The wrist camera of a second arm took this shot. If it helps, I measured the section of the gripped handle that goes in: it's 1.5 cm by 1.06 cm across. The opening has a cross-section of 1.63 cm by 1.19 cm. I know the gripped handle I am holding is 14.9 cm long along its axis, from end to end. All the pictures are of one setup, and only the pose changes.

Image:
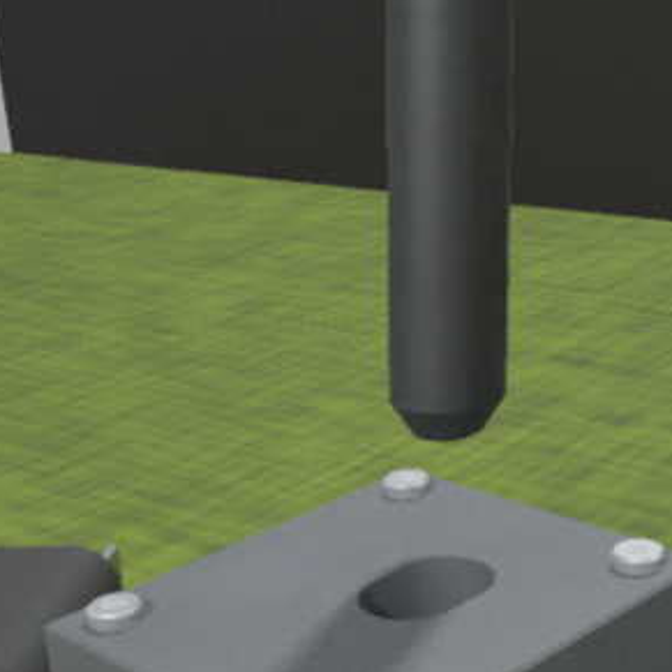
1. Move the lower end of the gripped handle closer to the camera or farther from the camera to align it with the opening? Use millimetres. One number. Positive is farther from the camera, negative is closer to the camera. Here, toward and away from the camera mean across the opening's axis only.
-11
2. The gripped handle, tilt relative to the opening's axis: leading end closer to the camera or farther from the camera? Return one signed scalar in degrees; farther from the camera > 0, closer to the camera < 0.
-4
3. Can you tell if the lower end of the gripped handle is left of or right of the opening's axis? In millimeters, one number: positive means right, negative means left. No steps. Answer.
4
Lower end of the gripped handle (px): [448, 431]
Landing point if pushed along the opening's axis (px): [456, 544]

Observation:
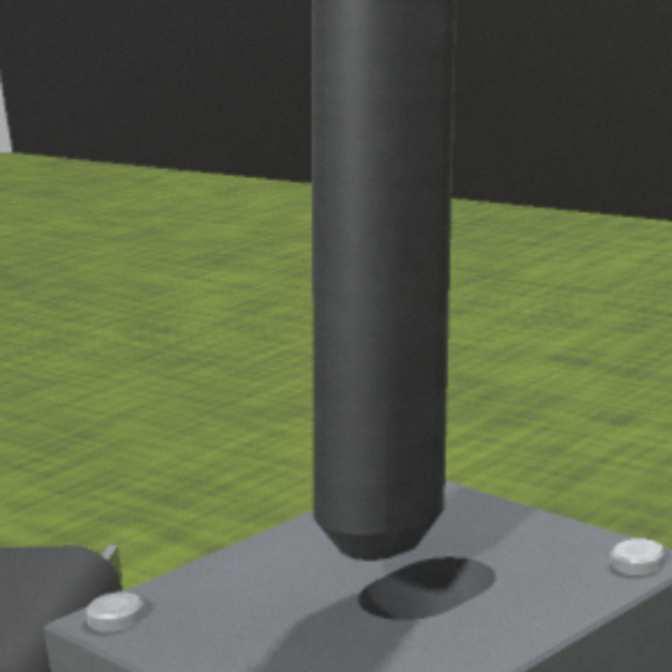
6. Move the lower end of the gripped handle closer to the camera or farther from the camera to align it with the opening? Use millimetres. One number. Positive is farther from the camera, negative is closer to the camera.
1
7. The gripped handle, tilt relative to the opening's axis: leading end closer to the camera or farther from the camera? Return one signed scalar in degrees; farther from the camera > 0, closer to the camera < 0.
-3
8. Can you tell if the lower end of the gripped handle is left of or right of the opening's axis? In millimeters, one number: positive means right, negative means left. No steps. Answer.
-5
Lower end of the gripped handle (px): [379, 546]
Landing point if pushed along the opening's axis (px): [383, 594]
